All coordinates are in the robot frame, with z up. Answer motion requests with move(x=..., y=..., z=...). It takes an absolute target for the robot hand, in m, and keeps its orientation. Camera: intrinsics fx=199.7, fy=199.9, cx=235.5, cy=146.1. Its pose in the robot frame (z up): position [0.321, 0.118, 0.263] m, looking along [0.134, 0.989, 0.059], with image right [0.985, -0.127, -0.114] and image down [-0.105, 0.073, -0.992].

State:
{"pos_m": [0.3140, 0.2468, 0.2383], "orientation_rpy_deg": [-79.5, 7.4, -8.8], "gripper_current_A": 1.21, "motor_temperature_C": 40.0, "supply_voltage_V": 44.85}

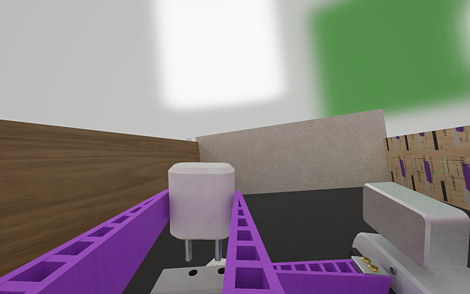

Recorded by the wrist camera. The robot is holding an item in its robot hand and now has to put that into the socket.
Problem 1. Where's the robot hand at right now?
[0.3140, 0.2468, 0.2383]

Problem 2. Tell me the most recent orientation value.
[-79.5, 7.4, -8.8]
